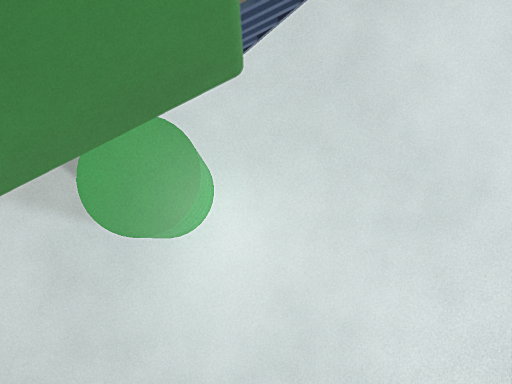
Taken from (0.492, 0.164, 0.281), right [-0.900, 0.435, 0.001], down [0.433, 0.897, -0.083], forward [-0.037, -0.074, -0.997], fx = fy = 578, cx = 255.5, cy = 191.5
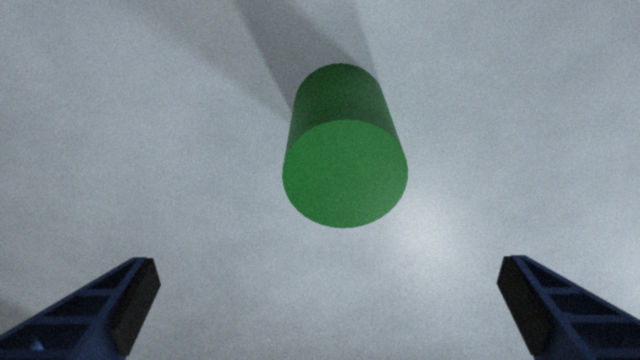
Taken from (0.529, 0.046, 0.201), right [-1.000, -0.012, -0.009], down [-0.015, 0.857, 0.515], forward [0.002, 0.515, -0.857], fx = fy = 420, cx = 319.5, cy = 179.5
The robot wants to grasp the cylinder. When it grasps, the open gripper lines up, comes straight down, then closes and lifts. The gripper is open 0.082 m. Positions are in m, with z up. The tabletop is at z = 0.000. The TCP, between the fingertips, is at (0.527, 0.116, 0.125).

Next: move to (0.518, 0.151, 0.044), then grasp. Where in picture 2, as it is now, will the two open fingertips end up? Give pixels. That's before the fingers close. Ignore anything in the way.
(254, 200) and (436, 199)

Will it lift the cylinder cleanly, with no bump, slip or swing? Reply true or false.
false
